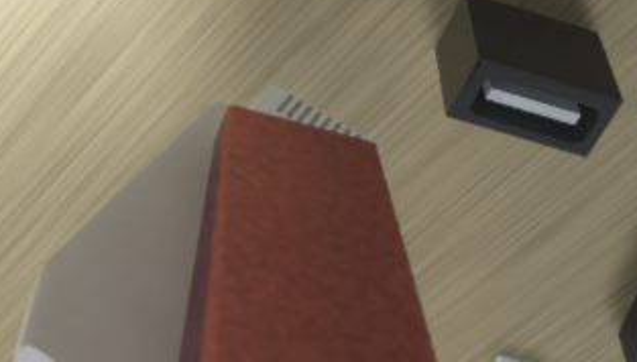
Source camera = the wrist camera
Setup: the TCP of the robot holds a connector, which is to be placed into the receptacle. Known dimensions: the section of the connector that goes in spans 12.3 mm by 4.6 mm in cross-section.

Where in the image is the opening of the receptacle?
(534, 111)
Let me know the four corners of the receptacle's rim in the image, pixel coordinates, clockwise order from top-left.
(487, 76), (603, 111), (580, 146), (466, 112)
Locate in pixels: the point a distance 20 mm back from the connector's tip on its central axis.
(229, 243)
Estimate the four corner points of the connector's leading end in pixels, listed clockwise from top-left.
(272, 80), (383, 145), (366, 182), (257, 117)
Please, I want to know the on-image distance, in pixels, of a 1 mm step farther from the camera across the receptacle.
7.6
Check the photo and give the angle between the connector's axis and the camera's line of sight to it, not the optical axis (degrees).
35
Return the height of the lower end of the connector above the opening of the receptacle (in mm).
5.3
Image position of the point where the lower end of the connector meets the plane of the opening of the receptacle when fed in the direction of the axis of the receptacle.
(318, 95)
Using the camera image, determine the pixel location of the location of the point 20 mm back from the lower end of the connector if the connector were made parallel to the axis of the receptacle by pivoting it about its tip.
(321, 300)
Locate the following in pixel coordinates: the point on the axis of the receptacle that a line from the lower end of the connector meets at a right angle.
(544, 148)
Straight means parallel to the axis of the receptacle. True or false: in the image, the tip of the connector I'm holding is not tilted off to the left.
True
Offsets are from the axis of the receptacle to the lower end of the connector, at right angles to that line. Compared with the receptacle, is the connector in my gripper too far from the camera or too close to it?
It's too close to the camera.
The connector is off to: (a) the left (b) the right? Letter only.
a
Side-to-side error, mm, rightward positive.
-21.2 mm
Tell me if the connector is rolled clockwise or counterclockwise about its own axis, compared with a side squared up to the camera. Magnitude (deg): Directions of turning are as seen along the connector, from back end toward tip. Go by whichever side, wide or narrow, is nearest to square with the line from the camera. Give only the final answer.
12 deg counterclockwise
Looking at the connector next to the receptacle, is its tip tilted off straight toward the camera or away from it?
Its tip is tilted off away from the camera.
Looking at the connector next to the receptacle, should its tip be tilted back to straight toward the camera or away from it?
Its tip should be tilted back toward the camera.
